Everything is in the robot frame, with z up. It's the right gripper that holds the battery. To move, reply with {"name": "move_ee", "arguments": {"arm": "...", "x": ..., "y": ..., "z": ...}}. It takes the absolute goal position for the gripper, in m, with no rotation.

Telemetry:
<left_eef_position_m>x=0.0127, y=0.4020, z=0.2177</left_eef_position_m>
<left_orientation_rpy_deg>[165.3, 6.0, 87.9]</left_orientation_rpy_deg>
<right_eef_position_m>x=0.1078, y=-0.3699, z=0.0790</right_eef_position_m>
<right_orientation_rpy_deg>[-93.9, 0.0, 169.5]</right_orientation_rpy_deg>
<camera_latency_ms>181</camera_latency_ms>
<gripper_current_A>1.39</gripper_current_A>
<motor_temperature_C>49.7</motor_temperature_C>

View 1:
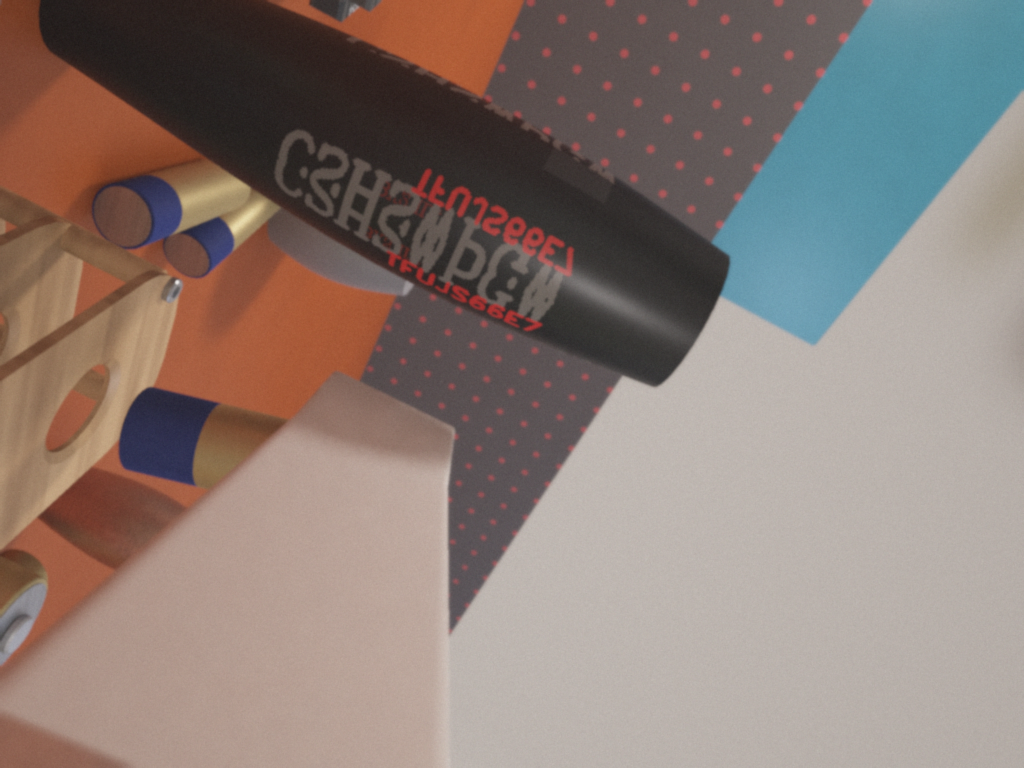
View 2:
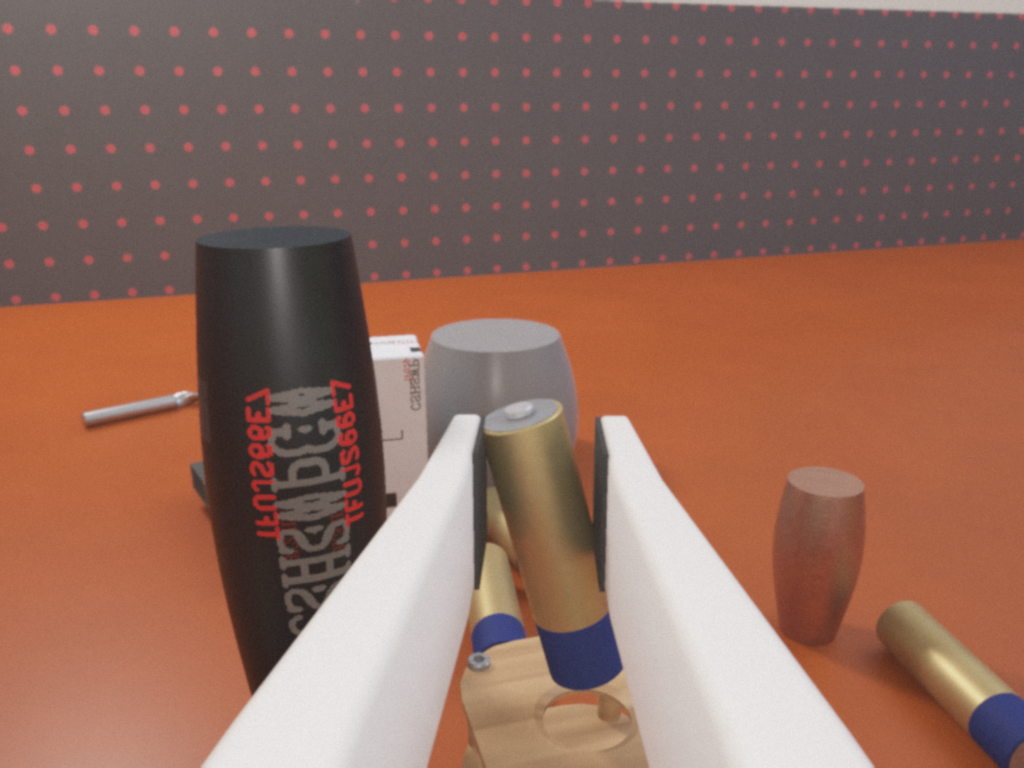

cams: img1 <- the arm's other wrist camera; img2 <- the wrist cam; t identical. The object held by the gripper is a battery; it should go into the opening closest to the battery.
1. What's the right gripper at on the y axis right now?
-0.3699 m
